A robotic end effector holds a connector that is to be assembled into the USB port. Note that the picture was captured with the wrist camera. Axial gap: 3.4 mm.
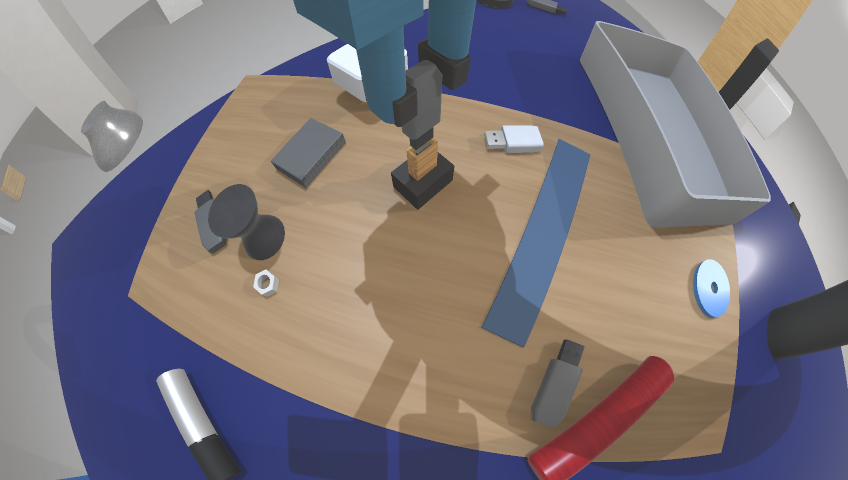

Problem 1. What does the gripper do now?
It's lined up and straight, so guide it straight in.
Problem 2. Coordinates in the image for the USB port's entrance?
(422, 145)
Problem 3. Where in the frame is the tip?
(421, 141)
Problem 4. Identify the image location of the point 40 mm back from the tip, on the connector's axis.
(420, 80)
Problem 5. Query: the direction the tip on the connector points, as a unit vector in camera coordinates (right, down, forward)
[0.02, 0.36, 0.93]
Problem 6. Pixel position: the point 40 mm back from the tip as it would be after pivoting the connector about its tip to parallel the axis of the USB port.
(420, 80)
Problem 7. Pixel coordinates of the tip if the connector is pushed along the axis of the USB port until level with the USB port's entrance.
(421, 145)
